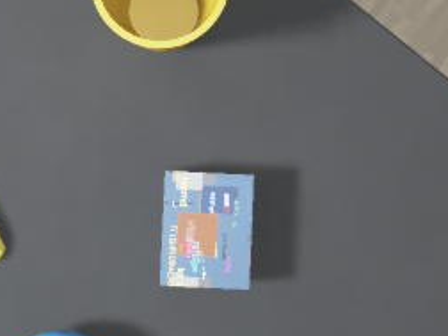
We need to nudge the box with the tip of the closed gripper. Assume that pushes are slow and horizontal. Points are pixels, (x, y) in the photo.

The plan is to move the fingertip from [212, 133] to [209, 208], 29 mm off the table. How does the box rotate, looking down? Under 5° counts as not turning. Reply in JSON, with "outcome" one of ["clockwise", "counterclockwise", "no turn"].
{"outcome": "no turn"}

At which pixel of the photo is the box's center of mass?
[206, 227]

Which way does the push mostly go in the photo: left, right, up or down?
down
